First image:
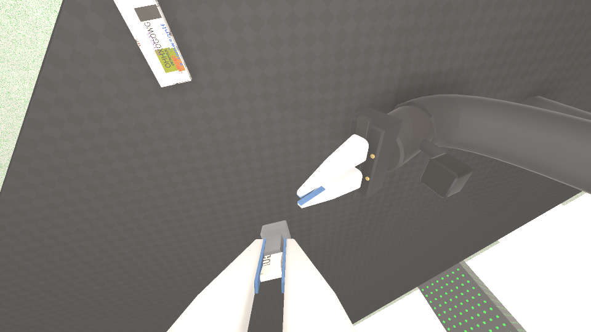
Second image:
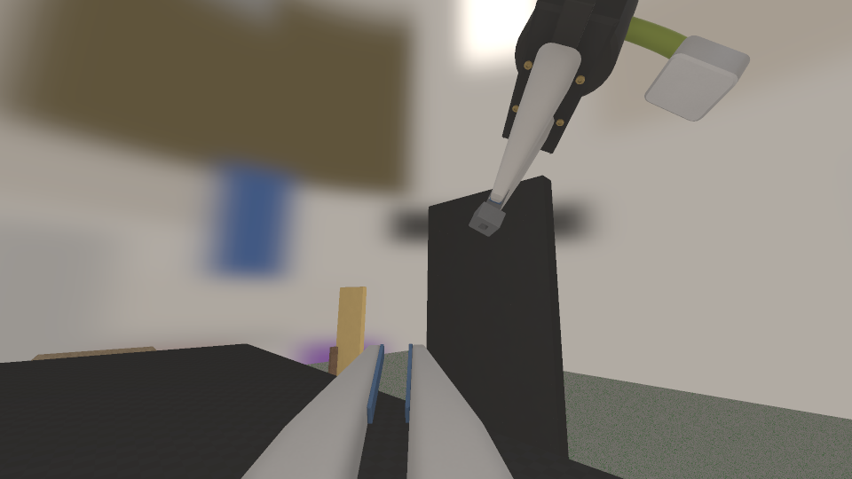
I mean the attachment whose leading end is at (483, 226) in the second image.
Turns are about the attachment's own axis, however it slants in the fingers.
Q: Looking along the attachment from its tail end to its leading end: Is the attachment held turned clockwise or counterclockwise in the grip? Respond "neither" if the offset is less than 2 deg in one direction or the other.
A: counterclockwise

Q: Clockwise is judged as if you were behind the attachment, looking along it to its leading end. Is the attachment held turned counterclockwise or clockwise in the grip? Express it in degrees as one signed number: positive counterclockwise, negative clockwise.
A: 13.9
